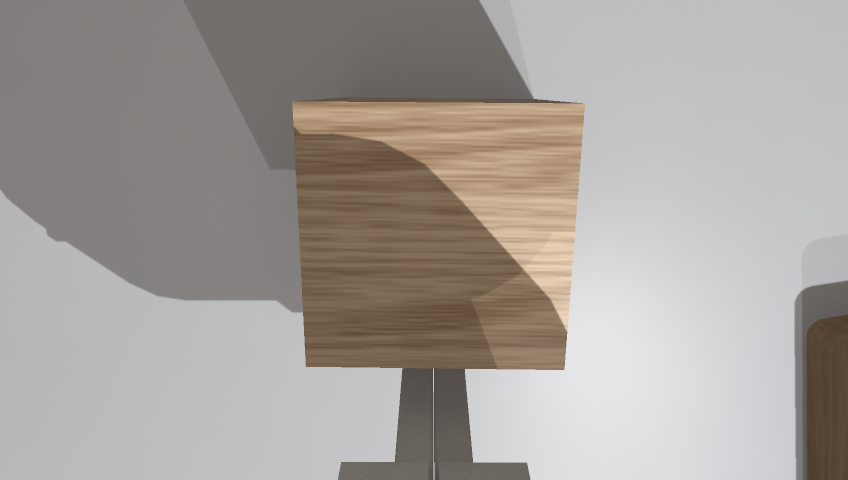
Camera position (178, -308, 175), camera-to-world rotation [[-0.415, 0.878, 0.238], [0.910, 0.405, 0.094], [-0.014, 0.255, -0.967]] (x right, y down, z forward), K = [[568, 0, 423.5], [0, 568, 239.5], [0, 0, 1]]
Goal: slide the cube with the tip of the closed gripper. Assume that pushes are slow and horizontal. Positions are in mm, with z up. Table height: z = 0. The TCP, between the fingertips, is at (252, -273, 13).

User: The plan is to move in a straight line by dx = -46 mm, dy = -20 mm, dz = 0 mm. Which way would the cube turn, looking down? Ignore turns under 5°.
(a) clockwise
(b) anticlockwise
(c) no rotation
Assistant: c
